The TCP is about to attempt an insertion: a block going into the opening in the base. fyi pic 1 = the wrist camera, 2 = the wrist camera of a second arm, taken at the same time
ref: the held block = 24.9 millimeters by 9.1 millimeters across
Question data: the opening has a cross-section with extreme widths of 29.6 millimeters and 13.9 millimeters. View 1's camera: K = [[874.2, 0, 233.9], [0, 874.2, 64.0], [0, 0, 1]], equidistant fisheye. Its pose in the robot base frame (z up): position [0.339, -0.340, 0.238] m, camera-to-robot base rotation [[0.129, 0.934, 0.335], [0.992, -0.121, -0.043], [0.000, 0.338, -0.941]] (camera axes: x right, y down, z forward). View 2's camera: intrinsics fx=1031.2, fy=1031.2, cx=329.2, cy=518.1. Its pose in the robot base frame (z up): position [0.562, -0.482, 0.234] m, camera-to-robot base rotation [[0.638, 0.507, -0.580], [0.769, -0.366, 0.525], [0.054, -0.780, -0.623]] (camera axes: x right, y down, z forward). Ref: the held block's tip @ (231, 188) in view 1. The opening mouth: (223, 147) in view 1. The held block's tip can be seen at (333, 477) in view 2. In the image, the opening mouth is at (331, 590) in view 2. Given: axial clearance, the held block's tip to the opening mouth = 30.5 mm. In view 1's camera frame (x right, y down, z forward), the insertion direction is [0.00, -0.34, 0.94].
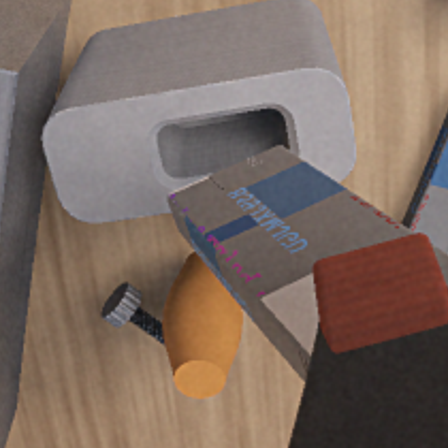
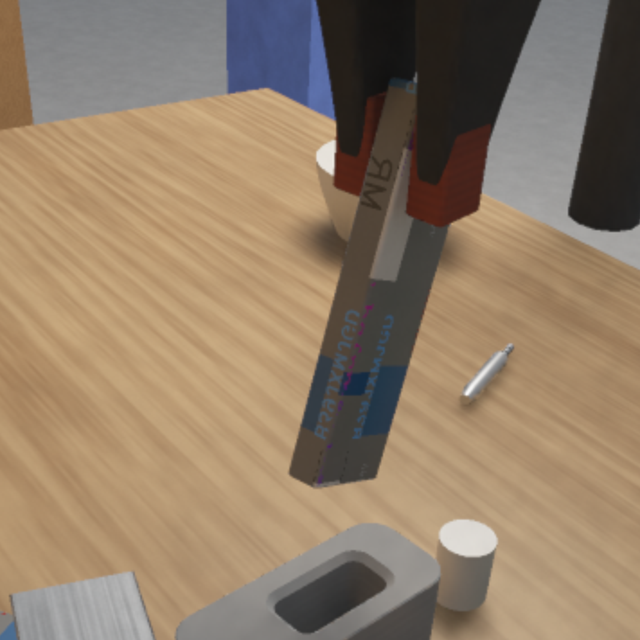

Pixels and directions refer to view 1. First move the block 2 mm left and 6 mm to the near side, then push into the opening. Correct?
Not yet. That move goes the wrong way. Swing the block's tail end 19° left and 10° to the far side, pivoting on its tip. Turn it 6° clockwise, as seen from its tail end. Move the block 2 mm left and 6 mm to the far side. Then slide it straight in.

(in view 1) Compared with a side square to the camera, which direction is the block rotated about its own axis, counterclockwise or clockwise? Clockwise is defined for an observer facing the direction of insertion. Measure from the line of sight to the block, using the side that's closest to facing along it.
clockwise
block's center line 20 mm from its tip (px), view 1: (270, 224)
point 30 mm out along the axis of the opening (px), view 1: (221, 213)
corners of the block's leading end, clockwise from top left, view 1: (167, 195), (280, 145), (292, 182), (181, 232)
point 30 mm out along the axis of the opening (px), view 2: (338, 494)
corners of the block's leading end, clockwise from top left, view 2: (288, 475), (349, 466), (375, 479), (315, 488)
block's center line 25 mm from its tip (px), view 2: (361, 375)
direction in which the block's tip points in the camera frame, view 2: [-0.25, 0.91, 0.33]
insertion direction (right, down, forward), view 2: [-0.05, 0.78, 0.62]
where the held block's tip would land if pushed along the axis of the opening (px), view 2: (326, 574)
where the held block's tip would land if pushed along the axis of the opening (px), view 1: (231, 124)

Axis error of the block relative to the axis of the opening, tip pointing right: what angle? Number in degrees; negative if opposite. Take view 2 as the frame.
-11

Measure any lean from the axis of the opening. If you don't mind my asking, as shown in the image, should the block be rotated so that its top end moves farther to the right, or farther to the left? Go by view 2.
Its top end should move 11° farther to the left.
